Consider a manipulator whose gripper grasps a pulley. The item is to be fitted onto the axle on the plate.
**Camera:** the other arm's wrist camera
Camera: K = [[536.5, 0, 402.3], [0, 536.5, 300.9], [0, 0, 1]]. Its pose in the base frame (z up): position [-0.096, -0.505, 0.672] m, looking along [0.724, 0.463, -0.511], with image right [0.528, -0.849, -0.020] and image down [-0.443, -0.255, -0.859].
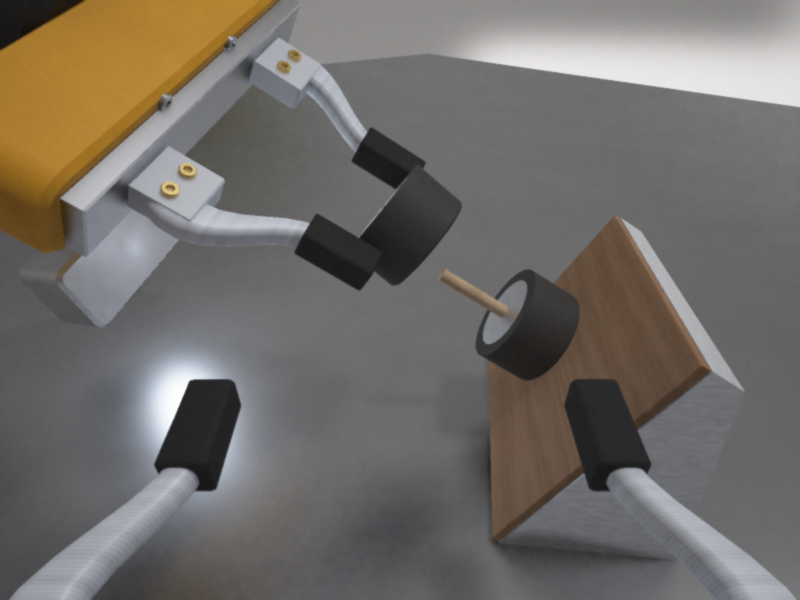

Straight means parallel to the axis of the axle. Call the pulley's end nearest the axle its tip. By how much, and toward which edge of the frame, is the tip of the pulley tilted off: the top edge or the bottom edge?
8° toward the bottom edge

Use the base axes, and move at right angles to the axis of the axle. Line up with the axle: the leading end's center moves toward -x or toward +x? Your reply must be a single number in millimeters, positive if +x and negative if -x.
2.3

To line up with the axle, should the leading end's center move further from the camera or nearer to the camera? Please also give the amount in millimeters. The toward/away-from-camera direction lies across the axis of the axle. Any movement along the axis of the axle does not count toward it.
7.7 mm further

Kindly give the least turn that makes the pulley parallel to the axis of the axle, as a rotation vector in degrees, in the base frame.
[-5, -5, 4]

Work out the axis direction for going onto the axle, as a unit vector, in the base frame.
[0.36, -0.77, -0.53]

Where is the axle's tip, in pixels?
(441, 274)

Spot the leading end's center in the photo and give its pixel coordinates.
(427, 245)

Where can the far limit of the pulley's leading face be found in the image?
(421, 243)

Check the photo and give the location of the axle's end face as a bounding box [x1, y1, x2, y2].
[437, 268, 445, 280]

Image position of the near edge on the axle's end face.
(442, 275)

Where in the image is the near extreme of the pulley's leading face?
(435, 248)

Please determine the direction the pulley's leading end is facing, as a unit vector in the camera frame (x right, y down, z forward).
[0.77, 0.62, 0.16]

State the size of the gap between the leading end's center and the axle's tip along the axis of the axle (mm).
10.4

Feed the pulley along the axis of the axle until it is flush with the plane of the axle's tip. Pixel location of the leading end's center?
(454, 262)

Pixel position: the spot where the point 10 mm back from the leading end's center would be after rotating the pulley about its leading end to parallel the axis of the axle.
(400, 229)
